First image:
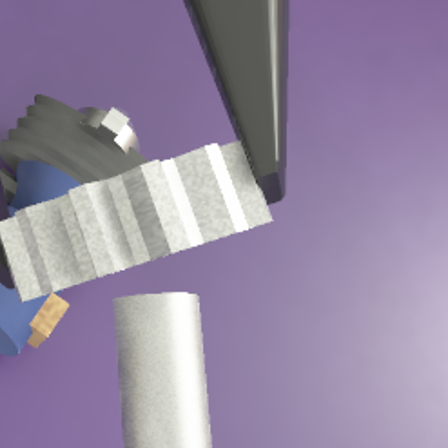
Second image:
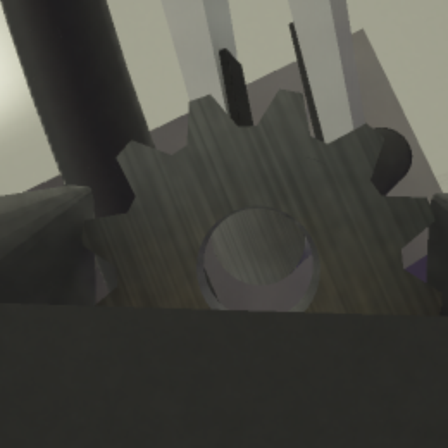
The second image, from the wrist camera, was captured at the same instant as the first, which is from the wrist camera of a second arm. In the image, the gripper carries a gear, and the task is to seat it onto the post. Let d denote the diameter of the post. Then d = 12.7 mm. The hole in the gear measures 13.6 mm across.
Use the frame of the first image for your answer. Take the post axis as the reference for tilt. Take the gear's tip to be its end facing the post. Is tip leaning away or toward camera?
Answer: away
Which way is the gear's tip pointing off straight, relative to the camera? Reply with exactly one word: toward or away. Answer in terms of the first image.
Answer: away
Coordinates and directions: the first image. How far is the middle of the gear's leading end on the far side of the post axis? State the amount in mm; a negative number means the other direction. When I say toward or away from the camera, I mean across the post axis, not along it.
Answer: 2.4
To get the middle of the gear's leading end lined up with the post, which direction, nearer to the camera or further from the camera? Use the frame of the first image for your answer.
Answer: Nearer
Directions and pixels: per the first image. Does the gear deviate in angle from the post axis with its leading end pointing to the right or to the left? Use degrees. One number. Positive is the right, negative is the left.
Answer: 15
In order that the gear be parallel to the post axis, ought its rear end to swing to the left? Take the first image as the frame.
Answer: No
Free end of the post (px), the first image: (155, 297)
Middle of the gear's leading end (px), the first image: (143, 262)
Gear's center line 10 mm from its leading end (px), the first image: (122, 202)
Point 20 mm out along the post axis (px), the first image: (144, 169)
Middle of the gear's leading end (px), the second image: (258, 263)
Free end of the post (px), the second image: (257, 237)
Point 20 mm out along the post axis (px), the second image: (212, 266)
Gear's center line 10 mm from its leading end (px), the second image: (258, 267)
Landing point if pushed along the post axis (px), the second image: (268, 255)
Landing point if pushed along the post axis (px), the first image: (146, 299)
